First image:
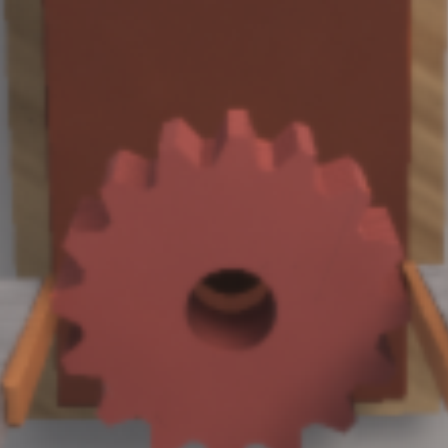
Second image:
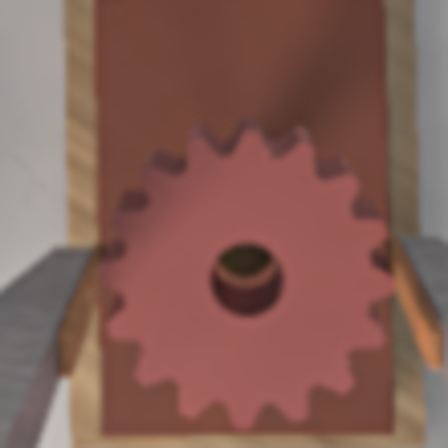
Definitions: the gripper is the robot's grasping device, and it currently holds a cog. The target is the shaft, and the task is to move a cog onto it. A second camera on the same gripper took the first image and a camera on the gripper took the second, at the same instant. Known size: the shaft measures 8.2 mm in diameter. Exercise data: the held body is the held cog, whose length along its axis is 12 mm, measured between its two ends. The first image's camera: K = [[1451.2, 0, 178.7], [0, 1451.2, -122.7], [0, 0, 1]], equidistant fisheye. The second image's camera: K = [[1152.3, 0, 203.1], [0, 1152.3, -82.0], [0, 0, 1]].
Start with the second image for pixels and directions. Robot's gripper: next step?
It's lined up and straight, so slide it straight on.
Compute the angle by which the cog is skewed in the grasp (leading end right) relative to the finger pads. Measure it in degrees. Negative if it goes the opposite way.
0
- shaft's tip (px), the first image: (231, 259)
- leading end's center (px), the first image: (231, 271)
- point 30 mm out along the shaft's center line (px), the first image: (234, 362)
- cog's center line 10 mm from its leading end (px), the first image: (231, 303)
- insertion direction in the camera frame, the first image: [0.02, -0.05, 1.00]
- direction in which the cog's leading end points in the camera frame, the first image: [0.03, -0.05, 1.00]
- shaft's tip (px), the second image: (244, 247)
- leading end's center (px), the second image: (245, 252)
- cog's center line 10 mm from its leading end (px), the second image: (246, 274)
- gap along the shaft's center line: 3.5 mm
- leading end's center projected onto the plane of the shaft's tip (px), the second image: (245, 245)
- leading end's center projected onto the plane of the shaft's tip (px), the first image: (230, 262)
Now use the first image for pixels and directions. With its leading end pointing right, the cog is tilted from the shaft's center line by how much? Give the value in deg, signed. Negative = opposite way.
0
